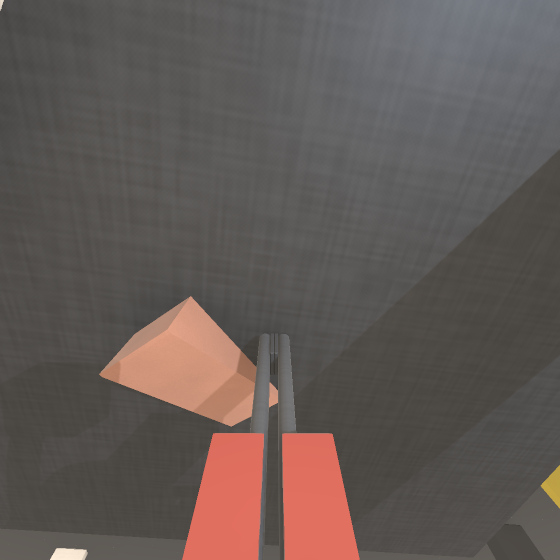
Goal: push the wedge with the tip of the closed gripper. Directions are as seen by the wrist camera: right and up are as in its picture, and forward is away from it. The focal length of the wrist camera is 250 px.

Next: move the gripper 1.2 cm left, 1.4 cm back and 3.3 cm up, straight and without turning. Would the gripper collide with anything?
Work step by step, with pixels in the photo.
Path of the gripper's tip: (274, 343) to (250, 285)
Height above the table: 0.5 cm to 0.5 cm
Nothing is in the way.
Answer: No

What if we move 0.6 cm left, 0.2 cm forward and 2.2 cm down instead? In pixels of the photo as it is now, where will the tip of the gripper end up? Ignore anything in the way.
(264, 380)
